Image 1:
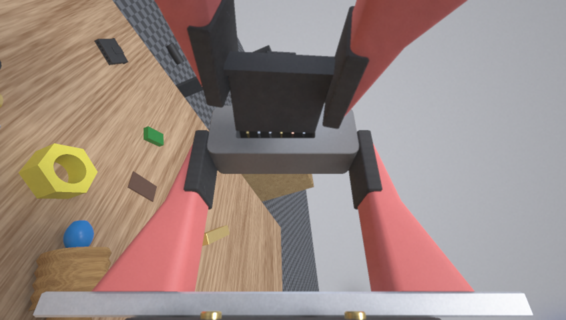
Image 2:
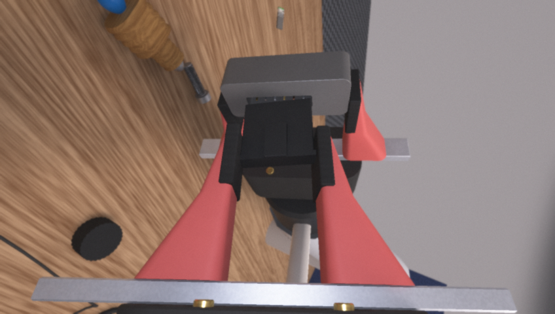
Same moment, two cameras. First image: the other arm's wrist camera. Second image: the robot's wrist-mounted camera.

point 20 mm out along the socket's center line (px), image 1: (274,90)
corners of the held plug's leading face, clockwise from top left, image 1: (236,116), (313,118), (315,133), (235,131)
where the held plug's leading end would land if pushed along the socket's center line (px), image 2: (279,101)

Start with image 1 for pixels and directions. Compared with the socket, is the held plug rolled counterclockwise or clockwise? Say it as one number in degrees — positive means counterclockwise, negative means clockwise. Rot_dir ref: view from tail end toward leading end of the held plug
1
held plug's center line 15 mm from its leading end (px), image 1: (278,95)
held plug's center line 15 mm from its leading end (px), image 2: (278,134)
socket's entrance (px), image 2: (279,102)
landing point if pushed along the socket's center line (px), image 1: (275,129)
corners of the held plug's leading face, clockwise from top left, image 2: (245,104), (310,97), (311,107), (249,113)
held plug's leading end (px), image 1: (275,124)

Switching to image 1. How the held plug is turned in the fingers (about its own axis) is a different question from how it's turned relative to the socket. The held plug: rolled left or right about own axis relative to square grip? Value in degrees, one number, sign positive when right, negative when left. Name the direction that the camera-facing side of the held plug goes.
11
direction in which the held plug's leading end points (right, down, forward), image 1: [-0.08, 0.49, 0.87]
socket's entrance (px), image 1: (275,130)
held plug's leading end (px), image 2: (278,106)
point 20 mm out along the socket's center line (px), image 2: (274,140)

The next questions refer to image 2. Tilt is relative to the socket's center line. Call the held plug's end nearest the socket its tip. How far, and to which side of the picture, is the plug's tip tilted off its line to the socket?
4° to the left

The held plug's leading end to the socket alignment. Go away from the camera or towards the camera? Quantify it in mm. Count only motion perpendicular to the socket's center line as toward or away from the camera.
0.4 mm away

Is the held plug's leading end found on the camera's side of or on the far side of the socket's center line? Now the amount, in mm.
0.4 mm to the camera's side
